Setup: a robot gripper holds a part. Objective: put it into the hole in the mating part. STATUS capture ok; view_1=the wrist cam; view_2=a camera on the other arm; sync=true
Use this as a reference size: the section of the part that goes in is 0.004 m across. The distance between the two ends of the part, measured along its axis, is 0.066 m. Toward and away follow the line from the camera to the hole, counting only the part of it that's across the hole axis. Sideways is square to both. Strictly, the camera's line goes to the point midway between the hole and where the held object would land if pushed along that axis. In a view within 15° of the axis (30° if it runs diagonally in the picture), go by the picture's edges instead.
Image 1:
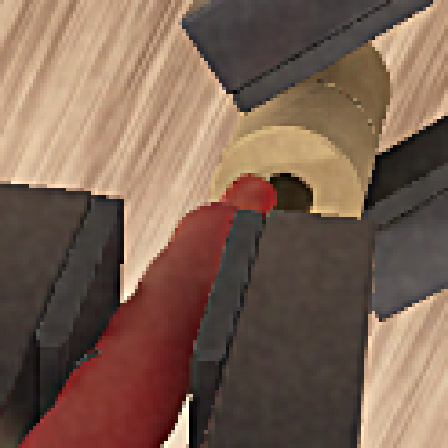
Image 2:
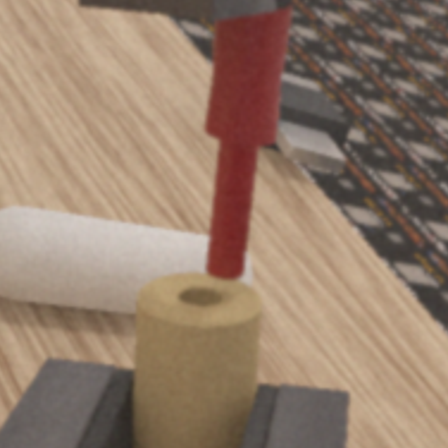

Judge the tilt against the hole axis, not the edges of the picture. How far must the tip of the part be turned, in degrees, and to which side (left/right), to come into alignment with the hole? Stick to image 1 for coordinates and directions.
3 degrees, left

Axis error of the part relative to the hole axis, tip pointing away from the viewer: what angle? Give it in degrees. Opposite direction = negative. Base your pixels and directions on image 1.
+1

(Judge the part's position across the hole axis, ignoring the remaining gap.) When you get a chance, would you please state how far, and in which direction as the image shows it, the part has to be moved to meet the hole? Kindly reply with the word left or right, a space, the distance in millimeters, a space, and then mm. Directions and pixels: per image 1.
right 2.7 mm

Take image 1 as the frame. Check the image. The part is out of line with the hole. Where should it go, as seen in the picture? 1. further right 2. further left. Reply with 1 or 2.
1
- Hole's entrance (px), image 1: (285, 200)
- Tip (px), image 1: (251, 197)
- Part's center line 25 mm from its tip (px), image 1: (194, 288)
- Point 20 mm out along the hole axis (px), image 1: (256, 279)
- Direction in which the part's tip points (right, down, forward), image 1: [0.00, -0.26, 0.96]
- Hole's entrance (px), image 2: (200, 295)
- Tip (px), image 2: (224, 272)
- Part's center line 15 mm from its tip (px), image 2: (240, 131)
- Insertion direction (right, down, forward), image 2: [-0.12, 0.89, 0.45]
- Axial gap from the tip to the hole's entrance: 2.1 mm
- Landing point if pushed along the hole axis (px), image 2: (223, 291)
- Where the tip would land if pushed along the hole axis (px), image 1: (254, 189)
